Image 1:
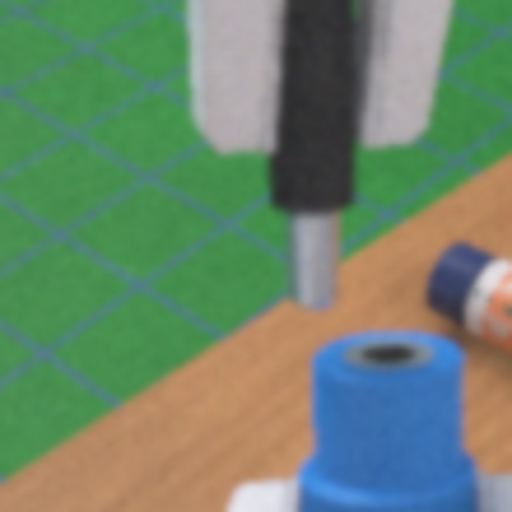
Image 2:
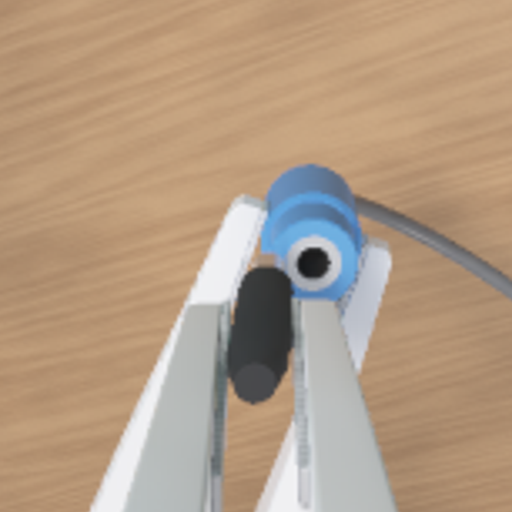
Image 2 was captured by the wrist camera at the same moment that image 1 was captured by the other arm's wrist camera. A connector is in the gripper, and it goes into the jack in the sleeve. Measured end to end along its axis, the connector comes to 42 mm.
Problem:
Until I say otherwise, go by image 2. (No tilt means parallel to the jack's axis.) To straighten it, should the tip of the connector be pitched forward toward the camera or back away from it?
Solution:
The tip should be pitched back away from the camera.

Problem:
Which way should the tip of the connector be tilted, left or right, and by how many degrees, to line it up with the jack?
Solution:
Left, 1.6 degrees

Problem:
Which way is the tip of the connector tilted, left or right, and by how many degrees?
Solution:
Right, 1.6 degrees

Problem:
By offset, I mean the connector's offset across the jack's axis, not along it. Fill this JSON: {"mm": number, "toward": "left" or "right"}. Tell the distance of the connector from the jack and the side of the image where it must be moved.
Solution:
{"mm": 7.6, "toward": "right"}

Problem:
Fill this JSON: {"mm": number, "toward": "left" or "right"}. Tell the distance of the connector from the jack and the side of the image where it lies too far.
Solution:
{"mm": 7.6, "toward": "left"}

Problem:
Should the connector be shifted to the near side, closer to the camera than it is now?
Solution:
No

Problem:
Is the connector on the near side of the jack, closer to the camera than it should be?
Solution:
Yes

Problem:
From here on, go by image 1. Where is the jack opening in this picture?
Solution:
[388, 353]

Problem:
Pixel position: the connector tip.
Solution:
[314, 302]

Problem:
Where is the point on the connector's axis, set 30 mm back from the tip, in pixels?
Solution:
[310, 19]

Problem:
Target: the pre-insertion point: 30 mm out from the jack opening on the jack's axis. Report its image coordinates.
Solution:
[389, 74]

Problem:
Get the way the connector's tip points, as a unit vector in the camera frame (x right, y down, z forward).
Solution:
[-0.03, 0.97, 0.22]

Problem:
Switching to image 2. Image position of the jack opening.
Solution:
[313, 263]

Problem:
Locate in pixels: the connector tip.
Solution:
[269, 265]

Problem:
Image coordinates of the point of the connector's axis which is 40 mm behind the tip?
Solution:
[255, 378]

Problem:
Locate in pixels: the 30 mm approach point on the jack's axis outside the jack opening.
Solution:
[318, 326]

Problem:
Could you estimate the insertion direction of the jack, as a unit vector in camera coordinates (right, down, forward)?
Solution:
[-0.12, -0.10, 0.99]

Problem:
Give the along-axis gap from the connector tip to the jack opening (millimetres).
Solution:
6.1 mm

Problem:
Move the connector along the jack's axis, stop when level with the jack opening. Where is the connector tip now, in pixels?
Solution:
[269, 255]

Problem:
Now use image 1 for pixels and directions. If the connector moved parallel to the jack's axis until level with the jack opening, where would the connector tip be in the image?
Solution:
[314, 358]
